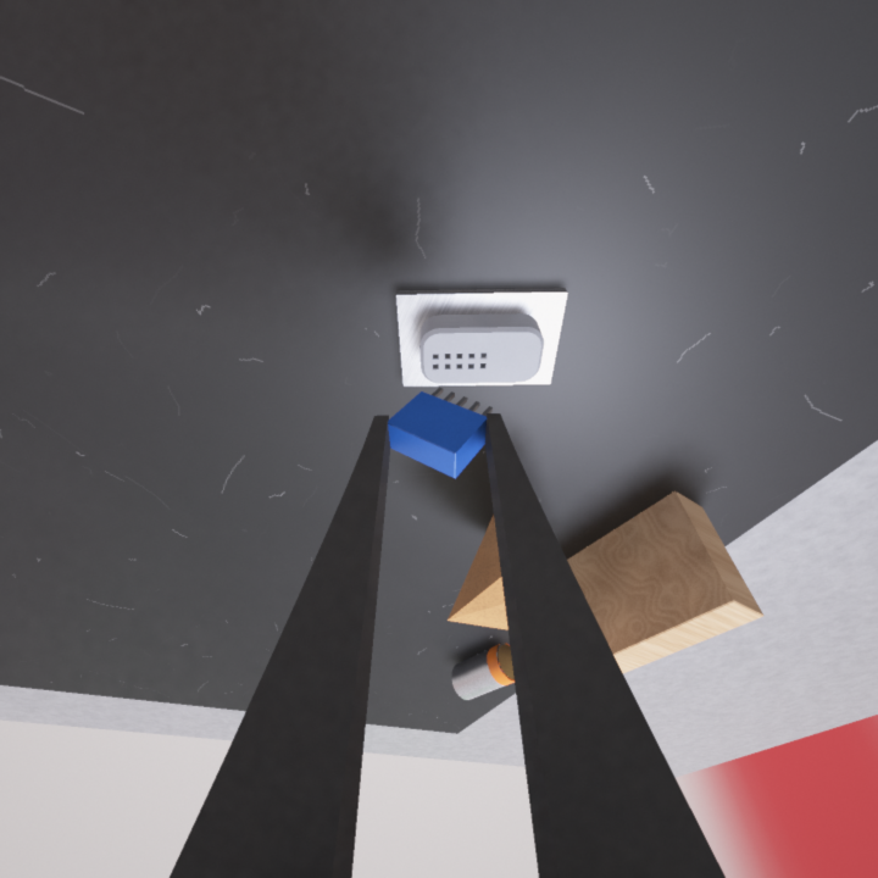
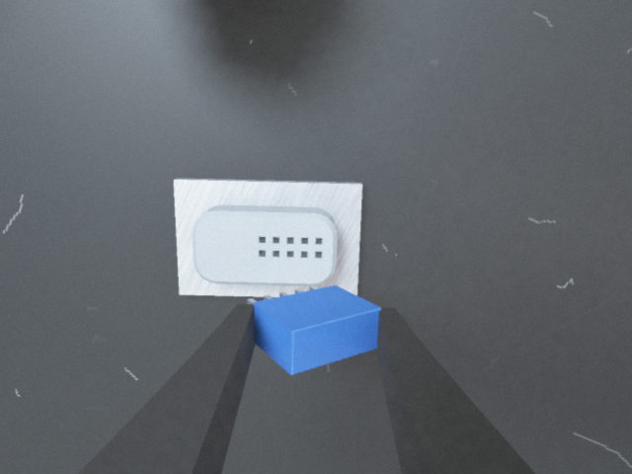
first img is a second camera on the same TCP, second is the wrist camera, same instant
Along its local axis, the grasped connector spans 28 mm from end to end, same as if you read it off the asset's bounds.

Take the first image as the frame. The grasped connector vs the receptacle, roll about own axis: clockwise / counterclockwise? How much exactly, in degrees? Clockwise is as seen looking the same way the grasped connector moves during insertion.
0 degrees
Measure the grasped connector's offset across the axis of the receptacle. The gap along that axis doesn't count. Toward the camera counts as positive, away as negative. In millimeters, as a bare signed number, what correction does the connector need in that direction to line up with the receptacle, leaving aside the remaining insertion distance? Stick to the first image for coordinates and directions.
-5.9
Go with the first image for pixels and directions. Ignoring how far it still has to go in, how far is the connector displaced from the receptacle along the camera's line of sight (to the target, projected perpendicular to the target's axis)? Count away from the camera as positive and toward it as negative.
-5.9 mm
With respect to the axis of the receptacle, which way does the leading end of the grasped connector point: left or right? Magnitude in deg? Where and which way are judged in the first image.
Right, 34 degrees
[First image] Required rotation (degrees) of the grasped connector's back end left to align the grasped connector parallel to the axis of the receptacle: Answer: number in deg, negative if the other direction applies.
-34
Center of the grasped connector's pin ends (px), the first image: (465,404)
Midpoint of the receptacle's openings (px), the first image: (459,361)
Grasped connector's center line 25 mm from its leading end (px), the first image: (425,445)
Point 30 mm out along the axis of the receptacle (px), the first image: (463,404)
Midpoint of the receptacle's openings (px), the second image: (290,247)
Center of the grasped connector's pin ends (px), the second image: (281,302)
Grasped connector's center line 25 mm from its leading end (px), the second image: (331,335)
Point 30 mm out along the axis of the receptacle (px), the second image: (284,275)
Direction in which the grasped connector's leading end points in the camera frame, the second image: [-0.55, -0.22, 0.80]
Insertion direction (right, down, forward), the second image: [0.01, -0.25, 0.97]
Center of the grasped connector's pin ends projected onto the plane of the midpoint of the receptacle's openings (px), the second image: (289,263)
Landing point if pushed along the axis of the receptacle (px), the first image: (460,349)
